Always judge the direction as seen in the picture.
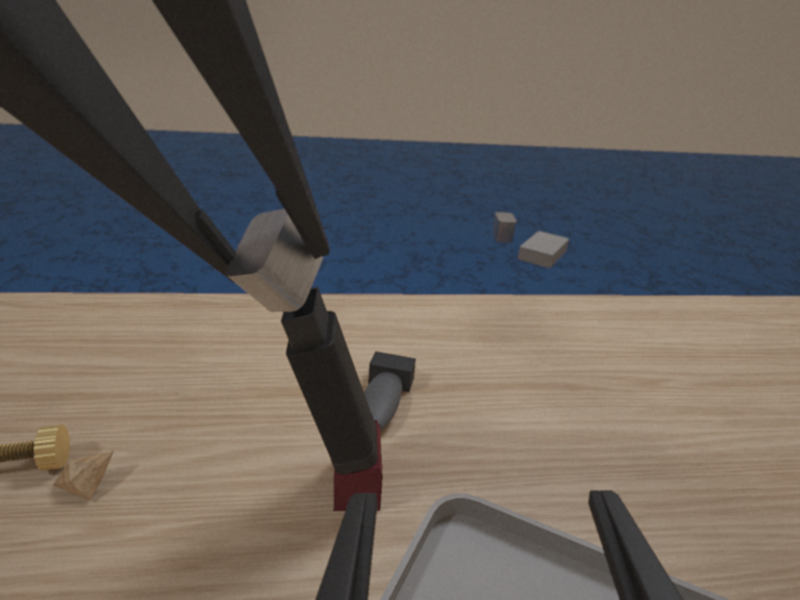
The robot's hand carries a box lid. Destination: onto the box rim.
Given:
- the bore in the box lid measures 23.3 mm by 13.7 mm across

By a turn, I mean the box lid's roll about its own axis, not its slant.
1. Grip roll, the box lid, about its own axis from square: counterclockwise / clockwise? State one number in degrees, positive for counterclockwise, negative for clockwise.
-27
